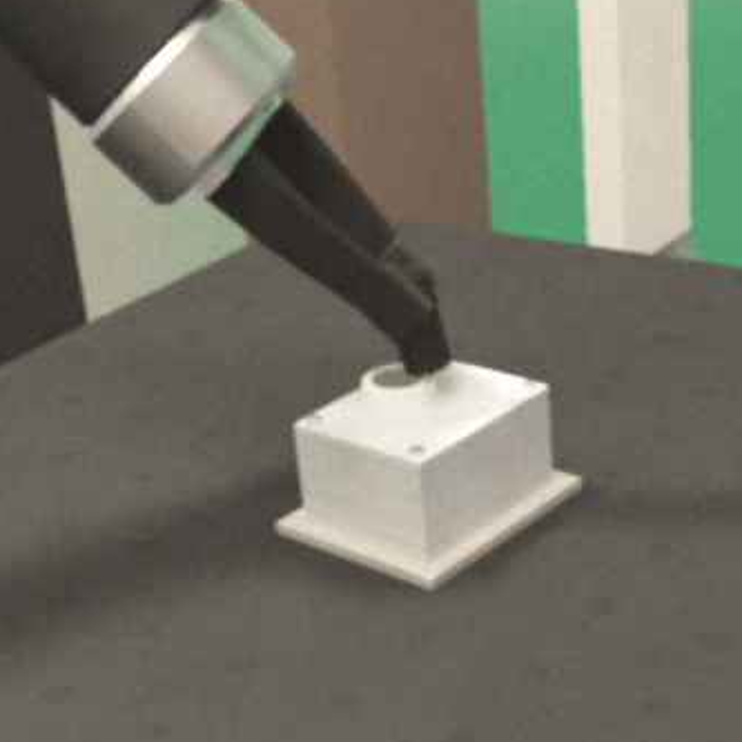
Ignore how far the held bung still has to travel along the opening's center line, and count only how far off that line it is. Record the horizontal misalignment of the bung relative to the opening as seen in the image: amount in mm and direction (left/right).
12.1 mm right

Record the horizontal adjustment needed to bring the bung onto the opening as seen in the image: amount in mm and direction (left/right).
12.1 mm left

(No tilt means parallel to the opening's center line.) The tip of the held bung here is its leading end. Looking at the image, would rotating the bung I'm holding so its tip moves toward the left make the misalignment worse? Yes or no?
No

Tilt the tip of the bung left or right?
Left
